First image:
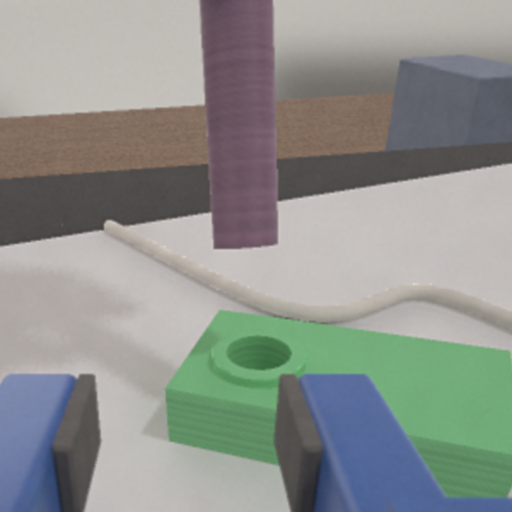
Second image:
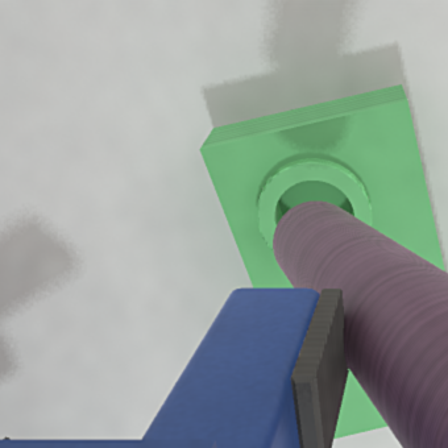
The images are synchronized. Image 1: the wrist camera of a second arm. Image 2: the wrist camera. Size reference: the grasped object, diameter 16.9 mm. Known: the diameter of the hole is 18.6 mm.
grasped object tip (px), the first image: (245, 246)
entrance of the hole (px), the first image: (258, 352)
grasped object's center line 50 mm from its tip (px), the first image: (236, 21)
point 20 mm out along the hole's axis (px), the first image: (261, 287)
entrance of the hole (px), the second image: (315, 218)
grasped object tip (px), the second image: (316, 244)
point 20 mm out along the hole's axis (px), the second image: (311, 252)
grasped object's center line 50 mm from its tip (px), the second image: (389, 313)
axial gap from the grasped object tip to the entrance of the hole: 29.6 mm
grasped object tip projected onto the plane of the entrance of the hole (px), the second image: (320, 193)
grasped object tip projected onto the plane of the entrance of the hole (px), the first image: (243, 343)

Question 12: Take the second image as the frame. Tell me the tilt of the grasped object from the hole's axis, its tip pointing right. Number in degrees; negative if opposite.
-12

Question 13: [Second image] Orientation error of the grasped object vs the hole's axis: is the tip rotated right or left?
left

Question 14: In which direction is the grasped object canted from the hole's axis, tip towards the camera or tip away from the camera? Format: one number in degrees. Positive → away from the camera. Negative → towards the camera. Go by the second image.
14

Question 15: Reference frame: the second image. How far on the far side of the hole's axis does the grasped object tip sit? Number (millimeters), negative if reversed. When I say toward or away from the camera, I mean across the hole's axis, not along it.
-6.2

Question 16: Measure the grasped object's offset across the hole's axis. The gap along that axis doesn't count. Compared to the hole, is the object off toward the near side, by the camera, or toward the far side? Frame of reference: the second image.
Toward the near side, 6.2 mm.

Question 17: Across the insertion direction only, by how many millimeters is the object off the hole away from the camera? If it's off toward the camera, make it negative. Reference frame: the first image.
+4.3 mm

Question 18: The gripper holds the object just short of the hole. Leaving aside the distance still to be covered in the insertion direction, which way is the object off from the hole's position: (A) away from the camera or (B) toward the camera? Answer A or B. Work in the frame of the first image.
A

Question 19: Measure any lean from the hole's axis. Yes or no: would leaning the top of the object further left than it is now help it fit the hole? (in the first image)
no

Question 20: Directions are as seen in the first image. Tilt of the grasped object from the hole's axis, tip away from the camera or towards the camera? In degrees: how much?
towards, 18°

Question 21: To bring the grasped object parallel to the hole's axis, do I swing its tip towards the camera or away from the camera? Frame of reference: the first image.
away
